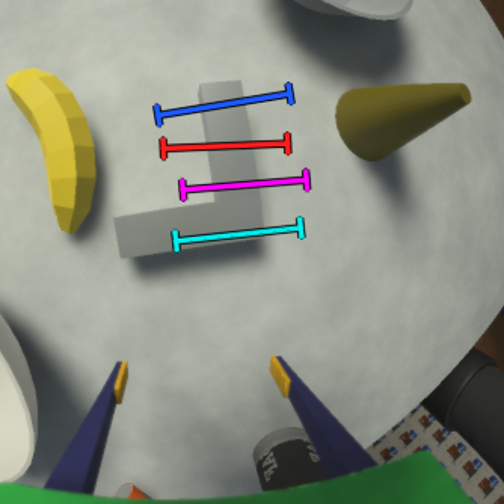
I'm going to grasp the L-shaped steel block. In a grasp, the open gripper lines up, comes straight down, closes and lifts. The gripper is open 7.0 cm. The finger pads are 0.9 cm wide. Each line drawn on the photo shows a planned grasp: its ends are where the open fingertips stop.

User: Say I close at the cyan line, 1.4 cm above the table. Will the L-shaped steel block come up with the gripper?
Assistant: No
